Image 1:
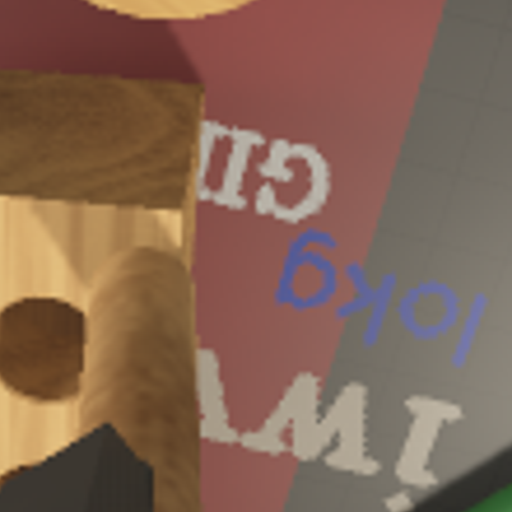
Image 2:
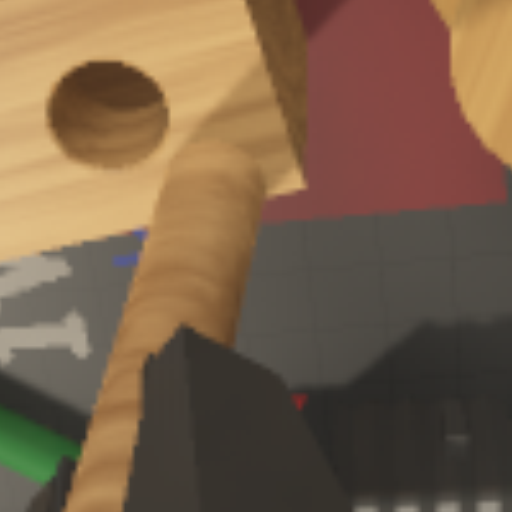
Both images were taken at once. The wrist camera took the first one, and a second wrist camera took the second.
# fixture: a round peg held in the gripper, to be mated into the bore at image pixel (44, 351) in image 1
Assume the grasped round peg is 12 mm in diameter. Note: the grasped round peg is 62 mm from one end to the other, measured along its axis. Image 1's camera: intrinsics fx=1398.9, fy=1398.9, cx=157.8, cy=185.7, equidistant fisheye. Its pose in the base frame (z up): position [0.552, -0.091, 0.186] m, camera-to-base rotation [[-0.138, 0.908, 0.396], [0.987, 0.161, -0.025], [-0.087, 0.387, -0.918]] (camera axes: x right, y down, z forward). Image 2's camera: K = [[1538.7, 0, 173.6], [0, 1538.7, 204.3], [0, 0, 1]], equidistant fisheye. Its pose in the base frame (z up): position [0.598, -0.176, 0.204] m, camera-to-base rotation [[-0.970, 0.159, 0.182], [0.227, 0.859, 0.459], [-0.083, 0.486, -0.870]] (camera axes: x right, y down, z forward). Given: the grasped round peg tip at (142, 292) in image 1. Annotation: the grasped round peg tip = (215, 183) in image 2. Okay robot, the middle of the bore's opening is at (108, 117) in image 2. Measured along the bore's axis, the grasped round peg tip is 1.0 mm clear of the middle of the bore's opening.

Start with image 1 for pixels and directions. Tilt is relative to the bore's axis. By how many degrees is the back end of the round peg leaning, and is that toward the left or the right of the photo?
6.2°, toward the right.
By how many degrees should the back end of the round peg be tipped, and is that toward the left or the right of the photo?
6.2°, toward the left.
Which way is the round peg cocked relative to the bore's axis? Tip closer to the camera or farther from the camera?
Closer
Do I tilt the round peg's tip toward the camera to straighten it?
No.
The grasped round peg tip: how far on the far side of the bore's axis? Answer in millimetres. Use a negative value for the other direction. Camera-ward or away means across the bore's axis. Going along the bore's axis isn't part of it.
-12
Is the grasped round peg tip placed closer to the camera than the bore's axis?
Yes
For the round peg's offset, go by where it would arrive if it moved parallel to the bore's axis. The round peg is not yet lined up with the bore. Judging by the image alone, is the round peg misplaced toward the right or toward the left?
Toward the right
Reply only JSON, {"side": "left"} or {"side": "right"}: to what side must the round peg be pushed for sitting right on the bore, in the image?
{"side": "left"}
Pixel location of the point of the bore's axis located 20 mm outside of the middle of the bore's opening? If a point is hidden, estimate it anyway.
(14, 444)
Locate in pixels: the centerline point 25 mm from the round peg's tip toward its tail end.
(138, 433)
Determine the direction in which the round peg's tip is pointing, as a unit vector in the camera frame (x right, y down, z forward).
[0.01, -0.49, 0.87]
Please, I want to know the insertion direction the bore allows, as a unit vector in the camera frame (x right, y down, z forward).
[0.09, -0.39, 0.92]
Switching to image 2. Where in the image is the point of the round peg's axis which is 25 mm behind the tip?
(181, 319)
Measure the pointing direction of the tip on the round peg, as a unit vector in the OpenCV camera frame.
[0.16, -0.58, 0.80]
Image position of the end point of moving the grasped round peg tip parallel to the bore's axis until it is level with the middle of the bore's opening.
(215, 179)
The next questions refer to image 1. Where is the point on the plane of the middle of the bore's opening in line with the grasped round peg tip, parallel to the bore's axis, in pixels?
(143, 287)
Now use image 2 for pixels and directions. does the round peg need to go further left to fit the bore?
yes
